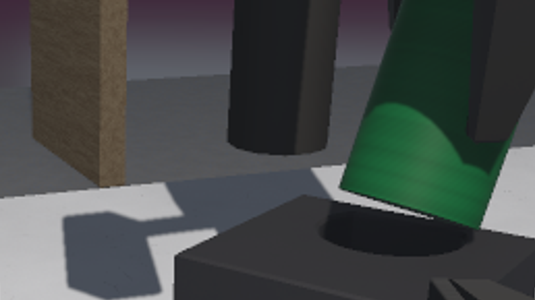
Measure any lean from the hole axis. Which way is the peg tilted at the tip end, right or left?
Left
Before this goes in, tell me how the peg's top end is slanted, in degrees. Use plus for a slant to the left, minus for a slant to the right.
-12°
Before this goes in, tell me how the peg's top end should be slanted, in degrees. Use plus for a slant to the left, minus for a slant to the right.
+12°
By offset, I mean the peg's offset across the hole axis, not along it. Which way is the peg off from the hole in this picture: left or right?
right
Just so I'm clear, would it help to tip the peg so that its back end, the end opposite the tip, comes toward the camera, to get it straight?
Yes
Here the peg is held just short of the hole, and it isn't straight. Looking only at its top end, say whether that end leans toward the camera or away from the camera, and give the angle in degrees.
Away from the camera, 18°
